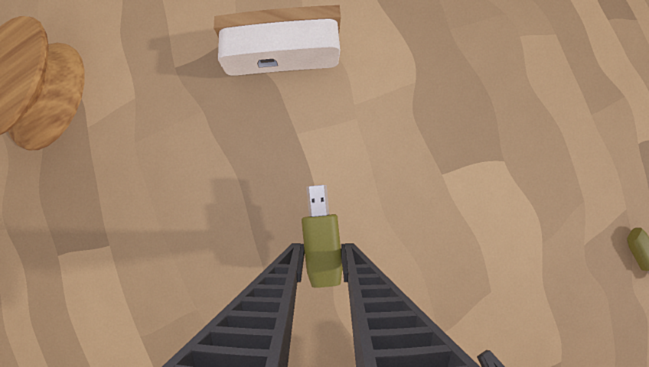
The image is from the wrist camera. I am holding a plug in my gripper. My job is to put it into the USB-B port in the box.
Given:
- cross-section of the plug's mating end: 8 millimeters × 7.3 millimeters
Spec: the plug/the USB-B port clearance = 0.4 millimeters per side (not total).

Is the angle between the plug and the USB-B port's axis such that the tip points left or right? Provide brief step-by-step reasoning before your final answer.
Tip at [316, 185]
30 mm back along its center line: [323, 260]
If it were straight, that would be at [321, 261]
The difference has a component of 2.3 px right
At about 2.52 px/mm, that's 2.3 / 2.52 = 0.9 mm
Its back end leans asin(0.9 / 30) = 2° that way, so its tip points left
Answer: left

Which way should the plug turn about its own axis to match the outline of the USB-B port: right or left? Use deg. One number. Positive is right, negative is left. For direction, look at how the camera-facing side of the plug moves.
1

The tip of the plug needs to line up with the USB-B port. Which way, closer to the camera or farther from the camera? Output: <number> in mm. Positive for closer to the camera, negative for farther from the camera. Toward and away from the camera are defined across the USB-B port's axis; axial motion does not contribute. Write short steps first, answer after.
Tip at [316, 185], USB-B port at [267, 63]
Gap along the axis ≈ 59.6 mm
Pushed straight in, it lands at [307, 49]
Its miss has a component of 11.0 px closer to the camera
Scale that way ≈ 0.98 px/mm
Offset = 11.0 / 0.98 = 11.2 mm
Answer: -11.2

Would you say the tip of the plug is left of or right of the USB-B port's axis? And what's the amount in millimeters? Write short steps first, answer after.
Tip at [316, 185], USB-B port at [267, 63]
Gap along the axis ≈ 59.6 mm
Pushed straight in, it lands at [307, 49]
Its miss has a component of 40.6 px right
Scale that way ≈ 2.23 px/mm
Offset = 40.6 / 2.23 = 18.2 mm
Answer: right, 18.2 mm

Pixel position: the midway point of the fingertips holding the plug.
[322, 247]

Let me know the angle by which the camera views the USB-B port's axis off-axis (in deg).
64°

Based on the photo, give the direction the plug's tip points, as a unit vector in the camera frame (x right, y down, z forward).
[-0.10, -0.99, 0.05]
